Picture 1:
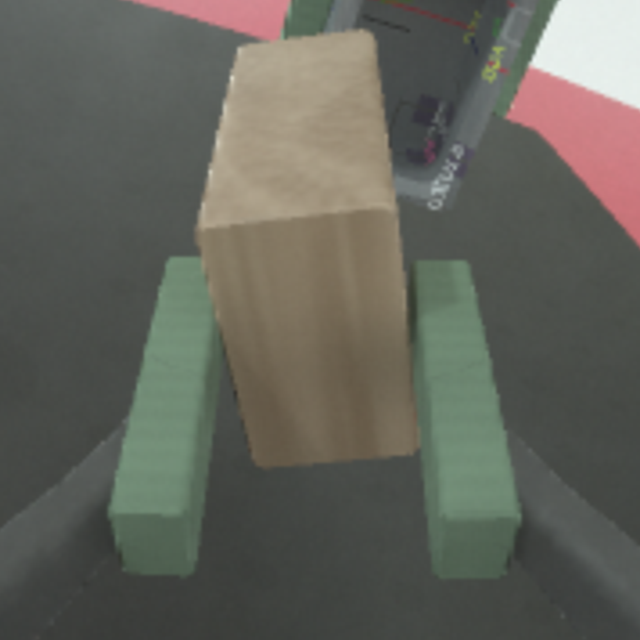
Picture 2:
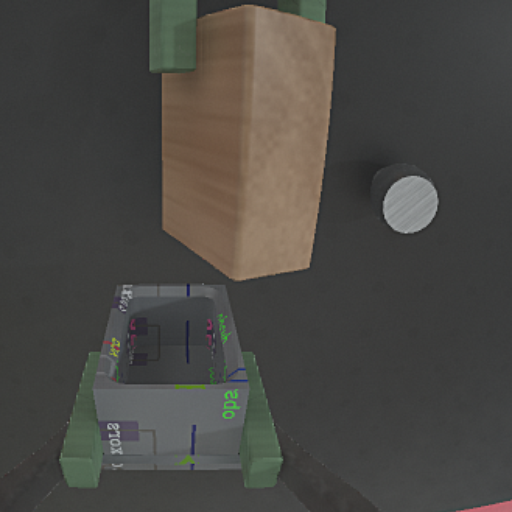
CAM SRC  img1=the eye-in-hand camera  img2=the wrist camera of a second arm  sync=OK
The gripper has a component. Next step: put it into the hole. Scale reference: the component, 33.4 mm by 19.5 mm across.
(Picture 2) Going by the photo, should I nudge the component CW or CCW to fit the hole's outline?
Nudge it 25° CW.
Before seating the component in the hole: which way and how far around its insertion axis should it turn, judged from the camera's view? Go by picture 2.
clockwise 25°
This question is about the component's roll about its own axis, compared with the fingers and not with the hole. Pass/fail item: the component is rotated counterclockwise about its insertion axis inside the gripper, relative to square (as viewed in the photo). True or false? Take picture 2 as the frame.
True
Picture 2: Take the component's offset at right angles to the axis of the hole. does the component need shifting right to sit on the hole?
no
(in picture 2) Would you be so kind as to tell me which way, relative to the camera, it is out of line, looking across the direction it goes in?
Away from the camera
